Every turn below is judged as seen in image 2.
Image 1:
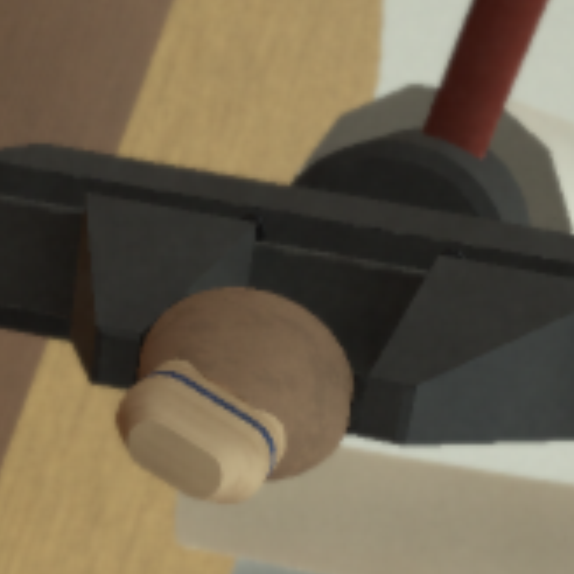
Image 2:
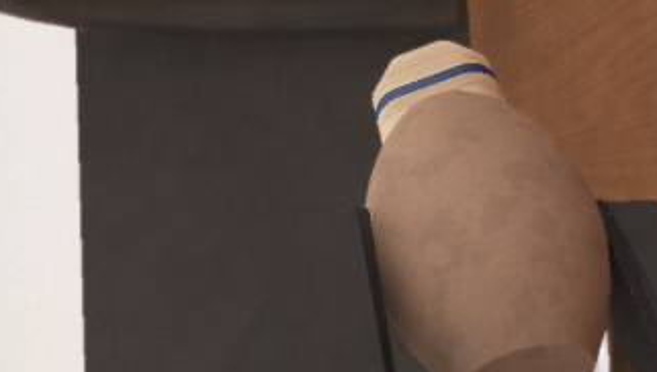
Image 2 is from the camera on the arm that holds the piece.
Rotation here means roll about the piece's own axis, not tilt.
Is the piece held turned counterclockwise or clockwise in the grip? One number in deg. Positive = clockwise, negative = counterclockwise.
-21
